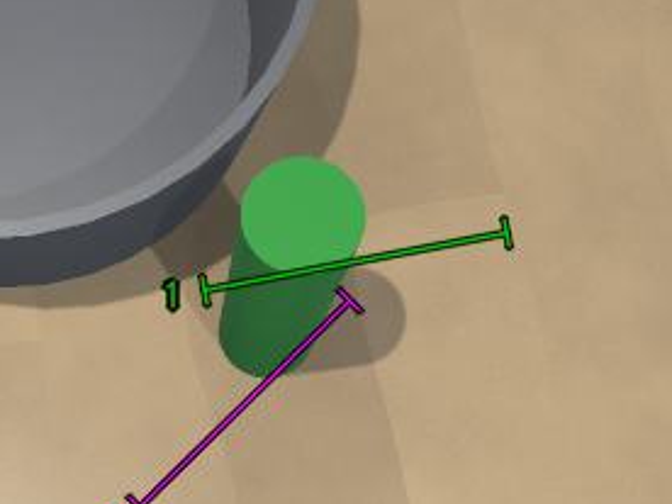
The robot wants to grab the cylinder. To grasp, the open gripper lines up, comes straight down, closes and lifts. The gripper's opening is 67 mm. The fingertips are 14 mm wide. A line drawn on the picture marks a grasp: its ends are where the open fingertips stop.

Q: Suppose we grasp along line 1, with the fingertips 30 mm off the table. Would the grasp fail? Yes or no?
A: No
